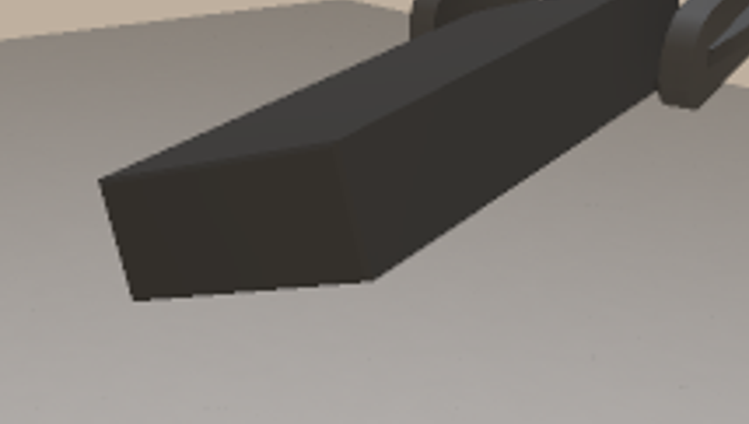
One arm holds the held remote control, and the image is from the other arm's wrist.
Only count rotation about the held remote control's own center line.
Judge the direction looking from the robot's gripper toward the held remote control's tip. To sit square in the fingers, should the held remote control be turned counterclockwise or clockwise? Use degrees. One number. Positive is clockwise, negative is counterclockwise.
-19
